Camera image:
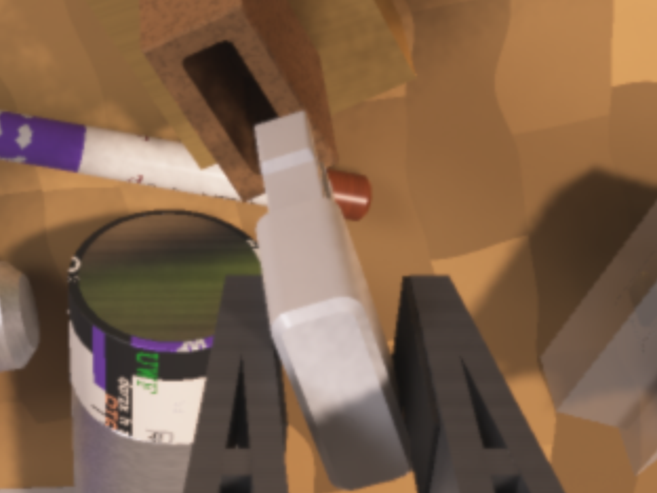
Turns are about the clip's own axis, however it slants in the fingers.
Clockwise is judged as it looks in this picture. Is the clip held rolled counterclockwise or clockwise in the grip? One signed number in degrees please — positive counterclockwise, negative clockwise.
20
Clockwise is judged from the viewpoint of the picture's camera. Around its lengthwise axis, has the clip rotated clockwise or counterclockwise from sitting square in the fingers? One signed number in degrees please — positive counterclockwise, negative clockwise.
20
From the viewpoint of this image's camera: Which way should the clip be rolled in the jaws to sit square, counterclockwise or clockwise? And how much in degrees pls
20 degrees clockwise
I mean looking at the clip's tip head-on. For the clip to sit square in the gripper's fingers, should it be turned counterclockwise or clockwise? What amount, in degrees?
20 degrees counterclockwise
